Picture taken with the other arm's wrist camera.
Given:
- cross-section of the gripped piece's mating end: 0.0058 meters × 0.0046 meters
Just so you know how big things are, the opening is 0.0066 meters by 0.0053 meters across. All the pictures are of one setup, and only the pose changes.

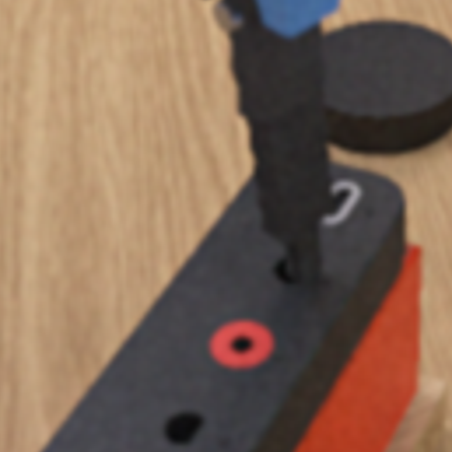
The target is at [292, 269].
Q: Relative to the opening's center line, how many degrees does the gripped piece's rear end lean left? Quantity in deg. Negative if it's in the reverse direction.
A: 3
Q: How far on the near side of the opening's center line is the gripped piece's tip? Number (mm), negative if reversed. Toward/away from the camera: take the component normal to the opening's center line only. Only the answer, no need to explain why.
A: 1.2
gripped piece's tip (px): [305, 272]
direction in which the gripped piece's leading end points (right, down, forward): [0.08, 0.64, 0.76]

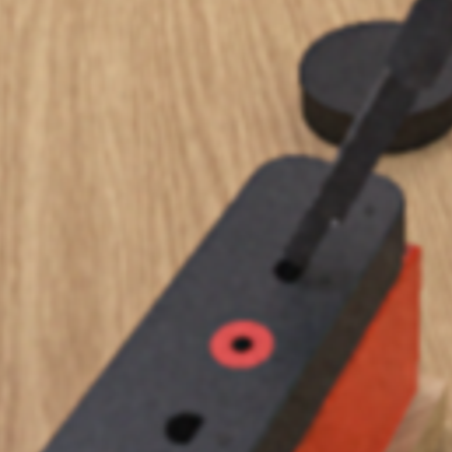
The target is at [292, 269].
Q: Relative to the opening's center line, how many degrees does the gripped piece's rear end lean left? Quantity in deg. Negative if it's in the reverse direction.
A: -29
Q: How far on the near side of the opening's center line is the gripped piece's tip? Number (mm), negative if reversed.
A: 0.4
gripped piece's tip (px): [299, 256]
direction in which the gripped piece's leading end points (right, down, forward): [-0.44, 0.71, 0.55]

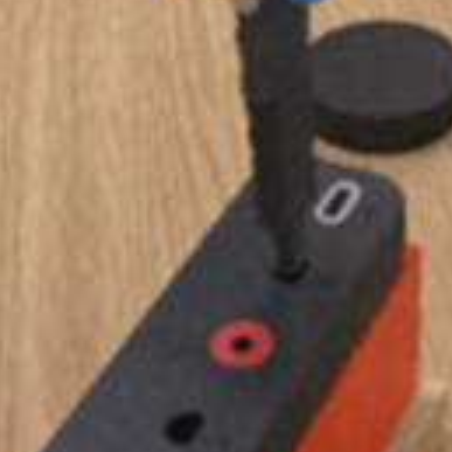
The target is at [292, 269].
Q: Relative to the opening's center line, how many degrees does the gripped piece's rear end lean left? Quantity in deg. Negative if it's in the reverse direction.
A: 0
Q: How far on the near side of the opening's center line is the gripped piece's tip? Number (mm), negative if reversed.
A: 0.0
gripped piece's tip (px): [291, 264]
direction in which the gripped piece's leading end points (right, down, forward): [0.04, 0.69, 0.73]

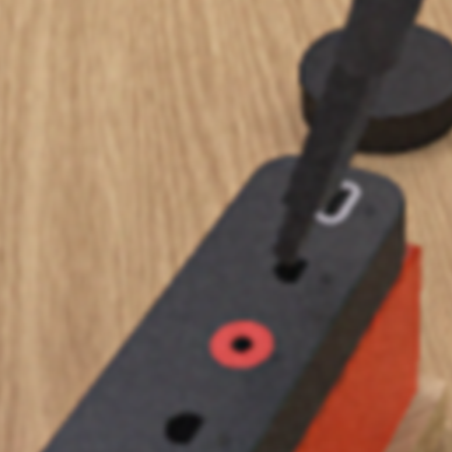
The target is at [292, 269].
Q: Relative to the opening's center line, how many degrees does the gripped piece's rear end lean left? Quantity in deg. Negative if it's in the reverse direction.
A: -20
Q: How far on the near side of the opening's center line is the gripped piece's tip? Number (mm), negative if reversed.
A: 7.4
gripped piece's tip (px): [288, 252]
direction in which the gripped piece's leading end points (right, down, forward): [-0.30, 0.68, 0.66]

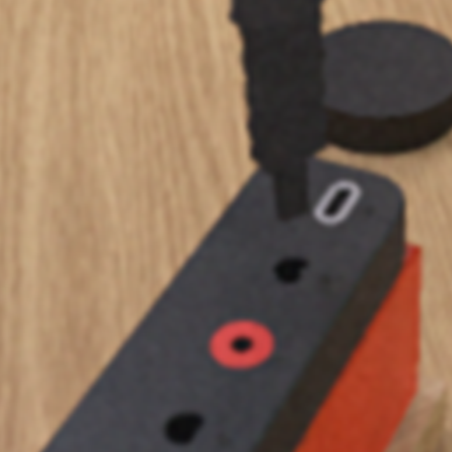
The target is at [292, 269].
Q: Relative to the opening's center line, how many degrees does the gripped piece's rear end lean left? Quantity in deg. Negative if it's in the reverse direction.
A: -1
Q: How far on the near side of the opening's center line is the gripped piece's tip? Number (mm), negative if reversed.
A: -1.0
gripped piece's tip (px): [291, 212]
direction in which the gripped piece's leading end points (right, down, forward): [0.03, 0.69, 0.73]

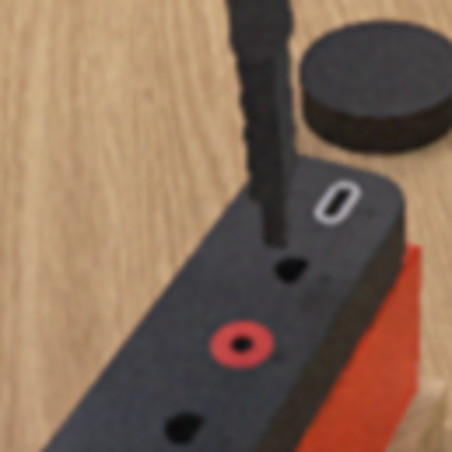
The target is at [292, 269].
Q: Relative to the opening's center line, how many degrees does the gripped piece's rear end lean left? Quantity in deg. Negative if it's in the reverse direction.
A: 0
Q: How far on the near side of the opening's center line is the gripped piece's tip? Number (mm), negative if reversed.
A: 2.9
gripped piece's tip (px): [279, 237]
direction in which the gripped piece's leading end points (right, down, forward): [0.04, 0.69, 0.73]

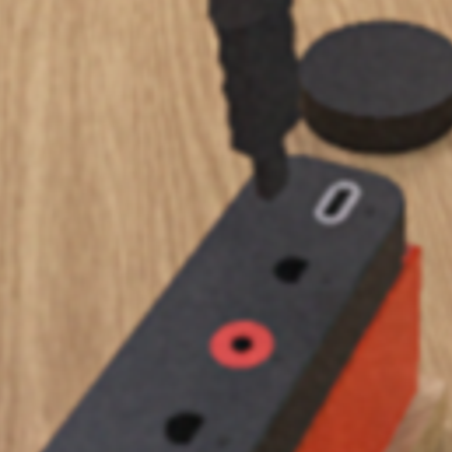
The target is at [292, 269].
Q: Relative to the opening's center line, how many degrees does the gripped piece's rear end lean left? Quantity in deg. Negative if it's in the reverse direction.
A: 1
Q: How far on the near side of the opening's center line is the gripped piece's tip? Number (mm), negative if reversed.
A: 0.0
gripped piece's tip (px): [272, 188]
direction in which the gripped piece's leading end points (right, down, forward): [0.04, 0.58, 0.81]
